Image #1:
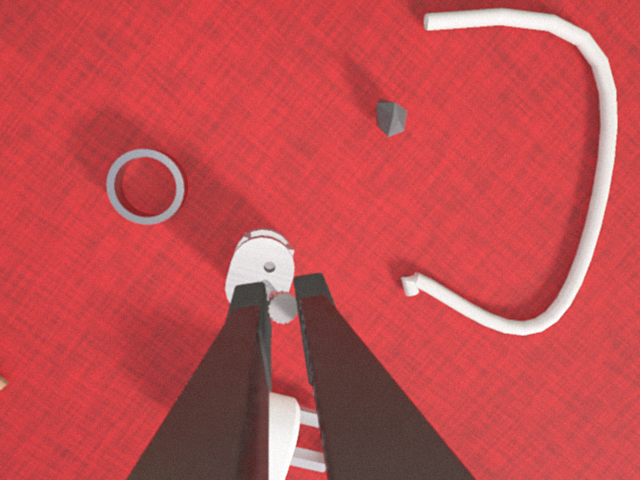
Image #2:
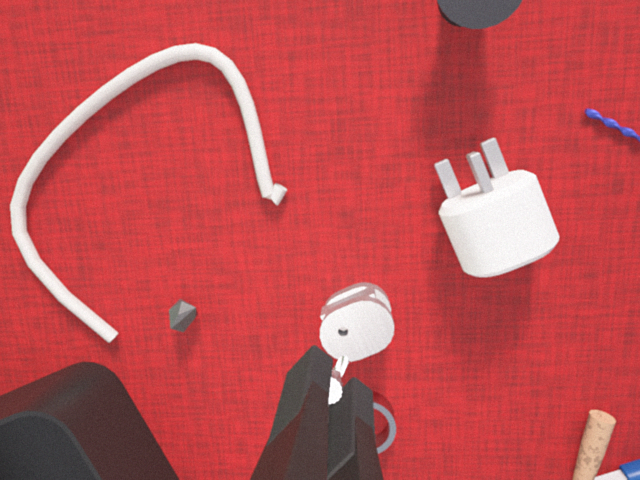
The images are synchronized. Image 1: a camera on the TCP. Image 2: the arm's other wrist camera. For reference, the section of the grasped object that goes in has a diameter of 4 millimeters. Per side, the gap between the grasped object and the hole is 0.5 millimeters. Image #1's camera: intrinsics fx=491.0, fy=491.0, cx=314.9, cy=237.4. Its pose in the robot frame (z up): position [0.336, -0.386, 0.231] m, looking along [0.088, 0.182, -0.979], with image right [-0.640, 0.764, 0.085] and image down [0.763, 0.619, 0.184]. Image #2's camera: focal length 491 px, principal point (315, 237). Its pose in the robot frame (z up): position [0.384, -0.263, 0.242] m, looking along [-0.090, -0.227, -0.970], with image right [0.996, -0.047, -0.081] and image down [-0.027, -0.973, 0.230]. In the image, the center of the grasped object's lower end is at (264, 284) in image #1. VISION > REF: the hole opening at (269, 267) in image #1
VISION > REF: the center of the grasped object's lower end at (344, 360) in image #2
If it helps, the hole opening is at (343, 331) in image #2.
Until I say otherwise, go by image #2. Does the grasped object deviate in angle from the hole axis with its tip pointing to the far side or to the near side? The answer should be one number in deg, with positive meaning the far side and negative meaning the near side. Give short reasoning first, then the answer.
Tip at (344, 360)
20 mm back along its center line: (334, 378)
If it were straight, that would be at (343, 385)
The difference has a component of 6.0 px to the near side
At about 2.45 px/mm, that's 6.0 / 2.45 = 2.4 mm
Its back end leans asin(2.4 / 20) = 7° that way, so its tip points to the far side
Answer: 7

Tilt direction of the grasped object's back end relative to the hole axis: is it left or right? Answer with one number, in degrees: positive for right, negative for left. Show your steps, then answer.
Tip at (344, 360)
20 mm back along its center line: (334, 378)
If it were straight, that would be at (343, 385)
The difference has a component of 8.9 px left
At about 2.71 px/mm, that's 8.9 / 2.71 = 3.3 mm
Its back end leans asin(3.3 / 20) = 9° that way, so its tip points right
Answer: -9

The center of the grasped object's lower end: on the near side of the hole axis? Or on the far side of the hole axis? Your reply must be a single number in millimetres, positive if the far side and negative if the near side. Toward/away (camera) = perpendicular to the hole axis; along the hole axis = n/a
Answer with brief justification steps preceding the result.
Image #2: tip at (344, 360), hole at (343, 331)
Image #1: tip at (264, 284), hole at (269, 267)
Let g be the gap along the axis, d the offset away from image #2's camera, and s the offset to the right in image #2
s ≈ 1.2 mm
In image #2 it looks 11.3 mm out along the axis: 0.41 g + 0.91 d - 0.01 s = 11.3
In image #1 it looks 6.3 mm out along the axis: 0.24 g - 0.65 d + 0.72 s = 6.3
Solving: g = 25.4 mm, d = 1.0 mm
Answer: 1.0
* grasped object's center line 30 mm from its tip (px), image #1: (283, 307)
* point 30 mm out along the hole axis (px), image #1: (269, 287)
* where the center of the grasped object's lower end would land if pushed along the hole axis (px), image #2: (345, 334)
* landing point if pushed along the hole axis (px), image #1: (265, 267)

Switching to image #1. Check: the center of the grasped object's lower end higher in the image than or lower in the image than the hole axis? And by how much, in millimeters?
lower, 0.1 mm

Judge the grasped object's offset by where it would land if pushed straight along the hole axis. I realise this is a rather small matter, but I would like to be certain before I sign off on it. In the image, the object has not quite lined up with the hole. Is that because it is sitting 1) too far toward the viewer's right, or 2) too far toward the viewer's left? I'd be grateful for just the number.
2

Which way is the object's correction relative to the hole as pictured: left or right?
Right

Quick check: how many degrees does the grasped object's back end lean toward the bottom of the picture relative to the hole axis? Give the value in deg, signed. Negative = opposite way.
-2

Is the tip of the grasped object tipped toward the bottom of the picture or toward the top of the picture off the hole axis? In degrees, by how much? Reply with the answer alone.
down, 2°
